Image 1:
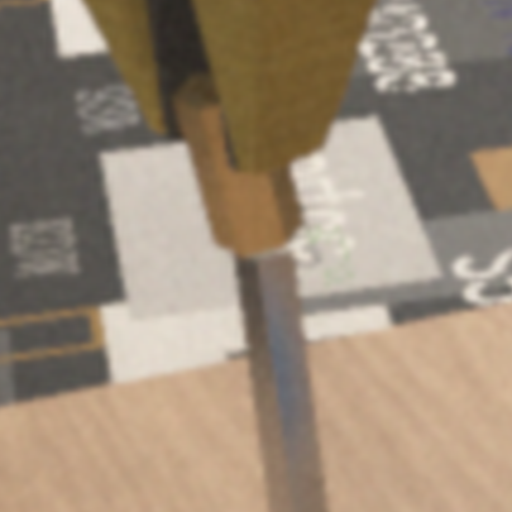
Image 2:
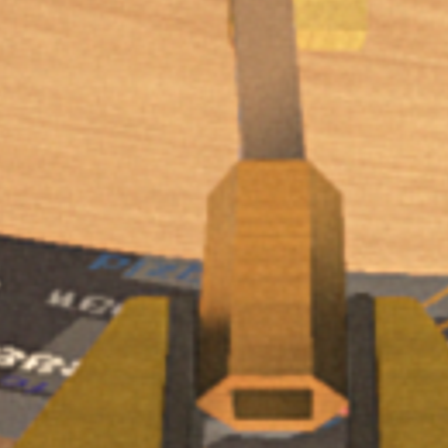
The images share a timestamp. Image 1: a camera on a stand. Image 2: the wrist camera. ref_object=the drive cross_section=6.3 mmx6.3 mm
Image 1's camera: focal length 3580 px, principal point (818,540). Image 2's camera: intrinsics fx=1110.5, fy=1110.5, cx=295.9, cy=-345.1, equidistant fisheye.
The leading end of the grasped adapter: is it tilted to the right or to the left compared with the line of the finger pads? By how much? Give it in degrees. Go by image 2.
0°

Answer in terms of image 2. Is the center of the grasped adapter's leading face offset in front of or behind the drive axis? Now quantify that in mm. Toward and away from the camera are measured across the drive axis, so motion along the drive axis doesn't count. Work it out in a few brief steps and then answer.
Image 2: leading end at (275,192), drive at (274,173)
Image 1: leading end at (260,234), drive at (262,249)
Let g be the gap along the axis, d the offset away from image 2's camera, and s the offset to the right in image 2
s ≈ 0.0 mm
In image 2 it looks 1.9 mm out along the axis: 0.89 g + 0.46 d = 1.9
In image 1 it looks -0.1 mm across the axis (right is positive): 0.84 d - 0.54 s = -0.1
Solving: g = 2.2 mm, d = -0.1 mm
Answer: in front, 0.1 mm

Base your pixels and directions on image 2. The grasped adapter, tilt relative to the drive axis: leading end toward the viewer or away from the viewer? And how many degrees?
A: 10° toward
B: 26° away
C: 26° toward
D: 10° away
D

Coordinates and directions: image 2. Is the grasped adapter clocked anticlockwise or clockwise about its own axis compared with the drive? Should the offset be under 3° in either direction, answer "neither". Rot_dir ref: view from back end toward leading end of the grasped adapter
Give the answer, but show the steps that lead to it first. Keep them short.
Across its leading end, its midline runs from (211,192) to (338,191)
Matched to the drive, that would run from (211,192) to (338,191)
So it's rolled about 0°
Answer: neither

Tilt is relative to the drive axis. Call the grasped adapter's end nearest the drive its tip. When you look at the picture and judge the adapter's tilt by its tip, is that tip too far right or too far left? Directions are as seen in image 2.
The tip is too far right.

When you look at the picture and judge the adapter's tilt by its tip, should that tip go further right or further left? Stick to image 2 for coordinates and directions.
The tip should go further left.
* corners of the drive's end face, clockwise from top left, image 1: (230,250), (268,237), (295,247), (257,261)
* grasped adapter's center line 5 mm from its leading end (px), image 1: (251,203)
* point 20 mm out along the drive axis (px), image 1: (243,110)
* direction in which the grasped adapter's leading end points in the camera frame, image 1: [0.15, 0.81, 0.57]
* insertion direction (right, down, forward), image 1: [0.06, 0.90, 0.43]
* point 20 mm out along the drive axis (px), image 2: (287,365)
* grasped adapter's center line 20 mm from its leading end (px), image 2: (272,373)
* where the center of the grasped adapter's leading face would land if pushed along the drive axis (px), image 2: (273,172)
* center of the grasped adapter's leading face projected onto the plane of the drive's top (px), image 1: (262,249)
